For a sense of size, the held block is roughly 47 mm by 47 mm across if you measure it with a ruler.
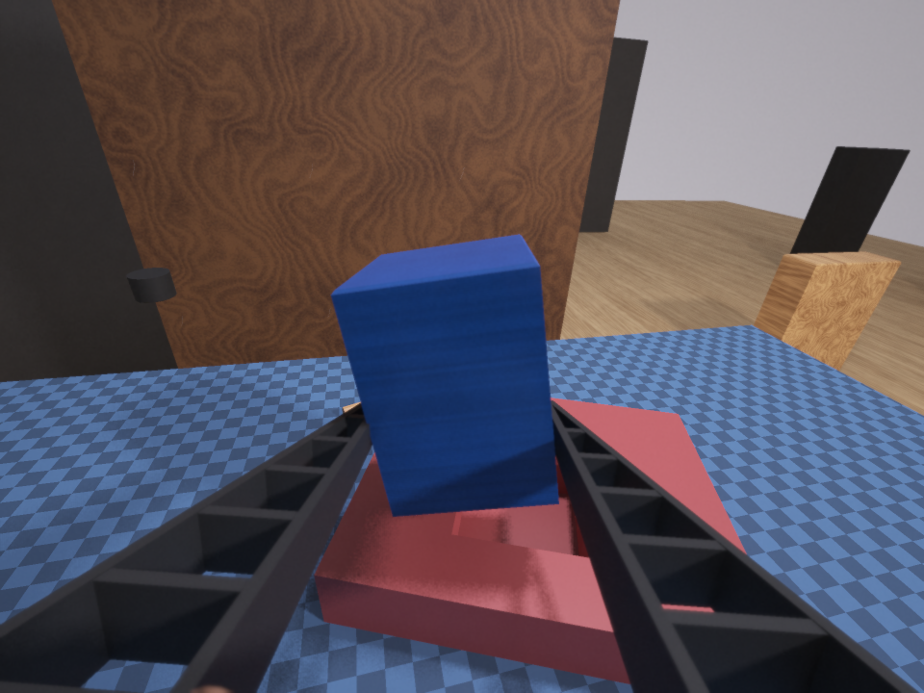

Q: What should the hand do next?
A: Swing the held block's tail end 12° right and 5° towards the camera, pivoting on its bottom. Roll it 6° clockwise, as seen from its tail end. Move the held block 18 mm right and 13 mm away from the camera. Then push it straight in.

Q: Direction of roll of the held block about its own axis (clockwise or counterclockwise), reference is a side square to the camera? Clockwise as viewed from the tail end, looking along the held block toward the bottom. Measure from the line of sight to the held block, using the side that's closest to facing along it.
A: Clockwise
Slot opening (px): (524, 490)
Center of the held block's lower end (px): (476, 459)
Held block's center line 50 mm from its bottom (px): (452, 318)
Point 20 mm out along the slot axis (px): (531, 451)
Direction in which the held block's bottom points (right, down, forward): [0.15, 0.92, 0.37]
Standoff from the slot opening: 24 mm
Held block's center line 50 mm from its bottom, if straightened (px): (487, 324)
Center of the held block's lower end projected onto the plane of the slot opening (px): (472, 509)
